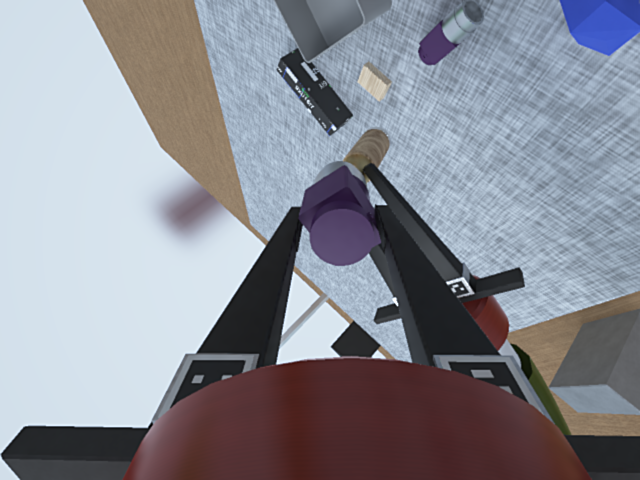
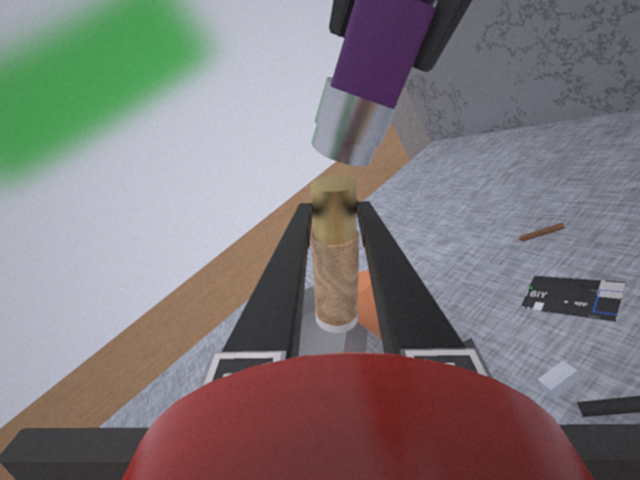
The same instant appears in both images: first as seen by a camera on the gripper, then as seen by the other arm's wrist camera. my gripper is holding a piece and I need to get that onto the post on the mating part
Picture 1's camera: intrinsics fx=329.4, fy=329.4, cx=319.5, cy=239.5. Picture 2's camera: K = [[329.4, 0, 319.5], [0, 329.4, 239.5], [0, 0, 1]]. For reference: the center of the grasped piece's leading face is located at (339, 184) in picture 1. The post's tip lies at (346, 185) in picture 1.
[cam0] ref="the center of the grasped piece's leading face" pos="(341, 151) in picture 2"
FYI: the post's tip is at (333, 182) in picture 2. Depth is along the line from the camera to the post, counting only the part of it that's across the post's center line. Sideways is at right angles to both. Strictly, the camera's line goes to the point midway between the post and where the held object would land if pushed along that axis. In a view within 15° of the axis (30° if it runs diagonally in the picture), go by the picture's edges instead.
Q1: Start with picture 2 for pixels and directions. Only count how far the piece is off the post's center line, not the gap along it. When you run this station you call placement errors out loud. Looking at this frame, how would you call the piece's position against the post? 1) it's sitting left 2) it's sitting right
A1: 2

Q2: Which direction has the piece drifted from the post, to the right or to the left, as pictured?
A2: It has drifted to the right.

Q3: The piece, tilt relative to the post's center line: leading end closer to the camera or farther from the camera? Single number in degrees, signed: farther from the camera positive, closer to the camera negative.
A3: 5

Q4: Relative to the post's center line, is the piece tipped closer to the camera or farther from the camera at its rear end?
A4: closer

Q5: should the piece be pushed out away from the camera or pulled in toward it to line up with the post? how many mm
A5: pulled in toward the camera, 6.0 mm

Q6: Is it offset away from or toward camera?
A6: Away

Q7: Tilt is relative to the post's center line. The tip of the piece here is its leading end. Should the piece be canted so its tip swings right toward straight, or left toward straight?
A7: Right

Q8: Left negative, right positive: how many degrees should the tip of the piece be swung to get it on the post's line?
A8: 20°
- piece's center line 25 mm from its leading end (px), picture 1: (340, 199)
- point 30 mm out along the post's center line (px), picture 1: (331, 207)
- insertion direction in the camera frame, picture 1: [0.35, -0.56, 0.75]
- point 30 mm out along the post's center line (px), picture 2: (332, 118)
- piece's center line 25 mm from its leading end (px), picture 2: (359, 98)
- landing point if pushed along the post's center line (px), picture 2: (341, 178)
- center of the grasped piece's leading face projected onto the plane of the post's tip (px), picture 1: (345, 175)

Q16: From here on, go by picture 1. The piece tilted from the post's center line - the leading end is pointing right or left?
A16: left
